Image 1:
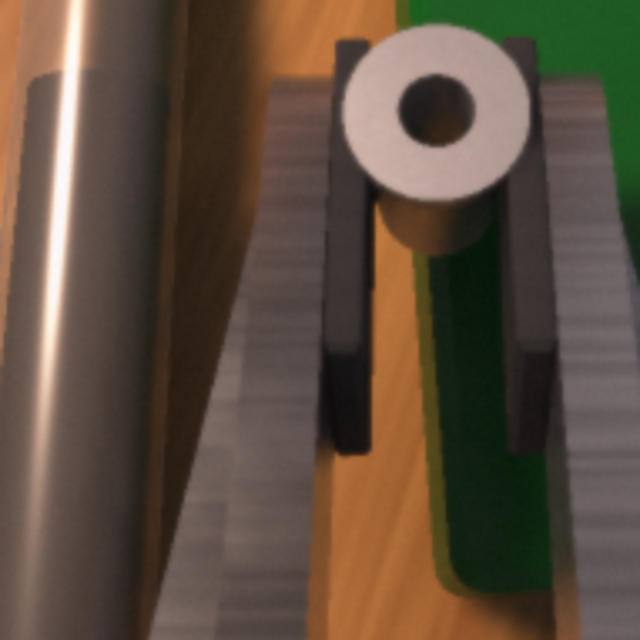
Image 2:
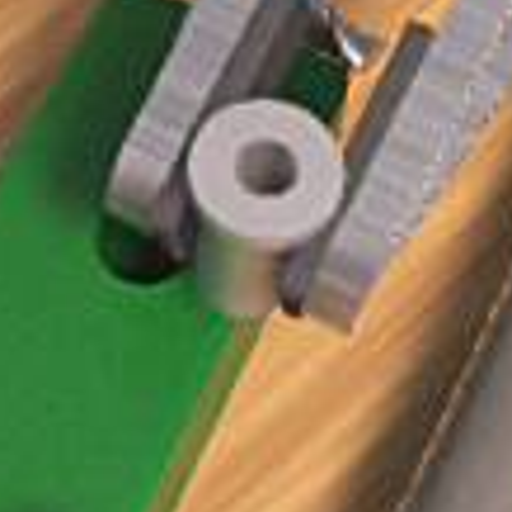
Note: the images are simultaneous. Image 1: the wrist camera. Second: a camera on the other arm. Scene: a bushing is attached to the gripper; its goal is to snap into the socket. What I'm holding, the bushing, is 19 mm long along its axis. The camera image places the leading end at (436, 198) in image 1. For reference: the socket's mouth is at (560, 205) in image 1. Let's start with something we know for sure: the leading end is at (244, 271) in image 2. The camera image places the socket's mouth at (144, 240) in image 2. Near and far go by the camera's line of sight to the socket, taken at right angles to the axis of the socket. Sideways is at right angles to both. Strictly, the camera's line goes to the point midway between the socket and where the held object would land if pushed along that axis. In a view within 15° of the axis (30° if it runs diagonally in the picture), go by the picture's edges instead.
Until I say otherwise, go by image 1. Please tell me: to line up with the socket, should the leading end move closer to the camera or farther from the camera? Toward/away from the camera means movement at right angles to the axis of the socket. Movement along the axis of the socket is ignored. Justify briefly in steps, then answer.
Image 1: leading end at (436, 198), socket at (560, 205)
Image 2: leading end at (244, 271), socket at (144, 240)
Let g be the gap along the axis, d the offset away from image 1's camera, and s the offset to the right in image 1
s ≈ -9.0 mm
In image 1 it looks -3.9 mm out along the axis: 0.29 g + 0.95 d + 0.13 s = -3.9
In image 2 it looks -2.7 mm out along the axis: 0.49 g - 0.56 d + 0.67 s = -2.7
Solving: g = 2.6 mm, d = -3.7 mm
=> Farther
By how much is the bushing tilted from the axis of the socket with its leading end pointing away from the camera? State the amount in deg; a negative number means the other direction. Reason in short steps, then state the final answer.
If it were straight, the bushing would be seen about 16° from end-on
It's seen about 17° from end-on
Its upper end leans 17 - 16 = 1° farther from the camera, so its leading end points closer to the camera
=> -1
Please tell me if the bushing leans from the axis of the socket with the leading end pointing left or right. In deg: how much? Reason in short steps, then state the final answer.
Leading end at (436, 198)
10 mm back along its center line: (436, 155)
If it were straight, that would be at (445, 160)
The difference has a component of 9.8 px left
At about 14.4 px/mm, that's 9.8 / 14.4 = 0.7 mm
Its upper end leans asin(0.7 / 10) = 4° that way, so its leading end points right
=> Right, 4°
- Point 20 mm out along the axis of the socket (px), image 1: (602, 125)
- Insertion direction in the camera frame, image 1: [-0.06, 0.37, 0.93]
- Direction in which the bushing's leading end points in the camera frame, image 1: [0.00, 0.41, 0.91]
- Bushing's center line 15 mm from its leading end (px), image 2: (261, 191)
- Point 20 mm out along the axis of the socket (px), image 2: (144, 116)
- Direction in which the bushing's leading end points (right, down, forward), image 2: [-0.04, 0.48, 0.88]
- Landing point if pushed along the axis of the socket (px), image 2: (242, 285)
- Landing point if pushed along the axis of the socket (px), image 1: (434, 207)
